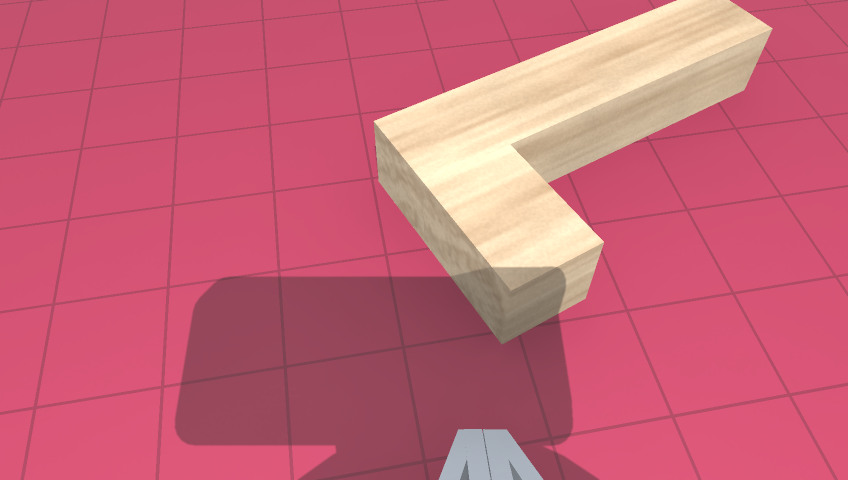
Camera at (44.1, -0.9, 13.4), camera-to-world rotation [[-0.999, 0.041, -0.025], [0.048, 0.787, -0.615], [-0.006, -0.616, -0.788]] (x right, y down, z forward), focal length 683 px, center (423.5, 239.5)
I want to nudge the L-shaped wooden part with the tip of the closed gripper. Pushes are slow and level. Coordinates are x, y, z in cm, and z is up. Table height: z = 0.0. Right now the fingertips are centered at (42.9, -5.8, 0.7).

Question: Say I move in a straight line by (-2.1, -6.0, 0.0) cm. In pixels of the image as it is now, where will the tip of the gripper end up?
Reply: (542, 203)

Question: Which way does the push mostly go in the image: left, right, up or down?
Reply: up

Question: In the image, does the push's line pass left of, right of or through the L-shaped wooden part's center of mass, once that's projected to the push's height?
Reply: Through it

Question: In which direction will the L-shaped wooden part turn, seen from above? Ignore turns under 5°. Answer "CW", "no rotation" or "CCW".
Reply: no rotation
